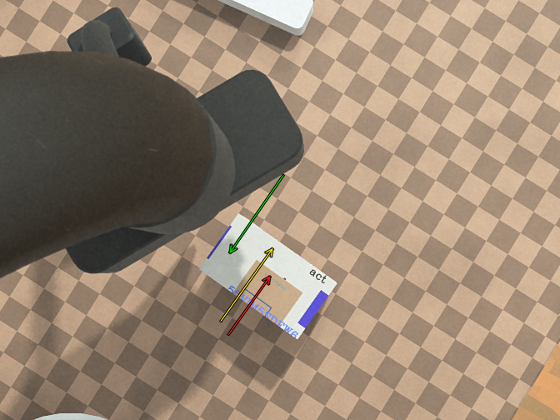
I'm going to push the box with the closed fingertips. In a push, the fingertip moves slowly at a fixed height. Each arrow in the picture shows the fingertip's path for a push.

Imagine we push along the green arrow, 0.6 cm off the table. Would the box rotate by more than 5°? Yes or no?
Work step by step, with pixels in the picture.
The push goes from (283, 175) to (230, 252).
In the picture, it goes mostly down.
The center of mass is at (270, 275).
The push's line passes left of the center of mass.
Pushing down, left of the center of mass, turns it counterclockwise.
Answer: Yes
